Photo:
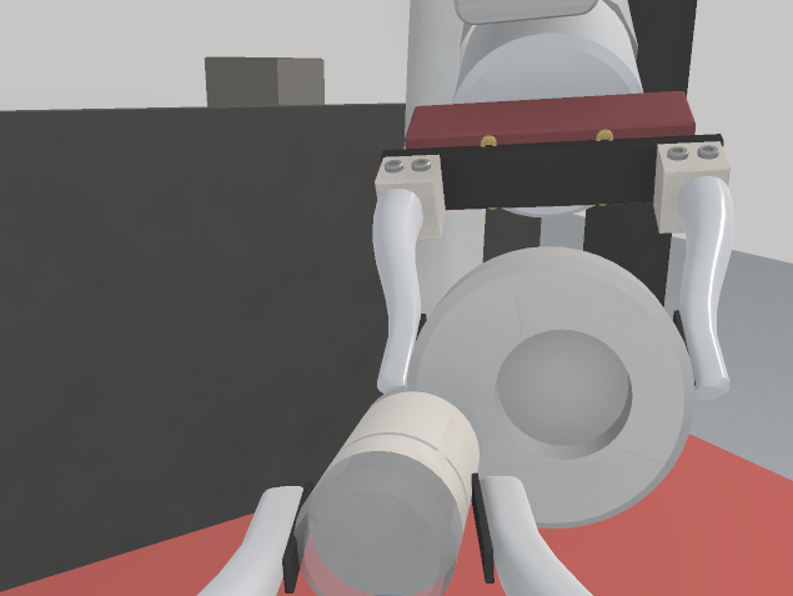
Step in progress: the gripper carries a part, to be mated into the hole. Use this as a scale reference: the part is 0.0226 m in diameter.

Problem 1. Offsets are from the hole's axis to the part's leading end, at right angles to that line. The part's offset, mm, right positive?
-24.1 mm
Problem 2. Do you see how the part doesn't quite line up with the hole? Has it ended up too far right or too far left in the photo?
It's ended up too far left.
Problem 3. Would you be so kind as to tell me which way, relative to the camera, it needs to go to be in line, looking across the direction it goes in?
Toward the camera
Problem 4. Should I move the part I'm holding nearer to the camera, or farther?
I should move it nearer.
